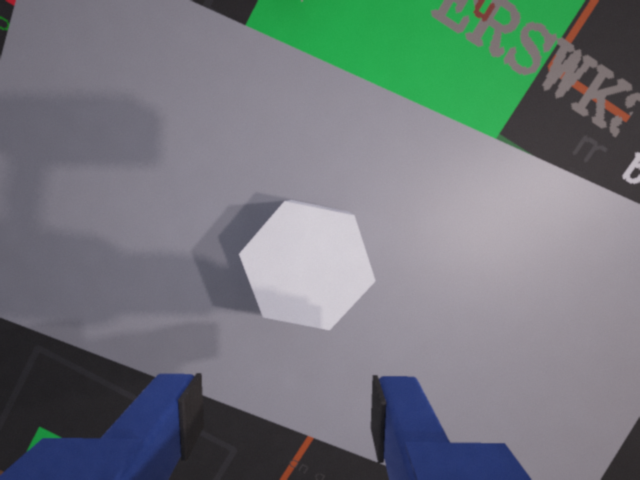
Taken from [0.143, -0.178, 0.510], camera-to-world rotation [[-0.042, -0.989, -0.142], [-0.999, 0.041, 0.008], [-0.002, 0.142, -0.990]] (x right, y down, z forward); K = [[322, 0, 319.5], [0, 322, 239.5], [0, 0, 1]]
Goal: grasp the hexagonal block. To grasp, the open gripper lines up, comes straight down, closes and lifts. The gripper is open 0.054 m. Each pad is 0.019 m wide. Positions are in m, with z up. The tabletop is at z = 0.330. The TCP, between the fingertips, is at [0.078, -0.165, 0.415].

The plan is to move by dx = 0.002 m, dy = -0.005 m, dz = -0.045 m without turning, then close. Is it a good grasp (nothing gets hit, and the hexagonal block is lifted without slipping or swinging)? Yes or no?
No

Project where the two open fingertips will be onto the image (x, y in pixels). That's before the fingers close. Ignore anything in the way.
[250, 333] and [367, 335]

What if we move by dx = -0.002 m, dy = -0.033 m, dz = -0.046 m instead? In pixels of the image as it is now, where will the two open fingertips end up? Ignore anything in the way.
[309, 337] and [426, 338]

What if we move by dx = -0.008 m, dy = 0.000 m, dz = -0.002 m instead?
[207, 416] and [370, 418]
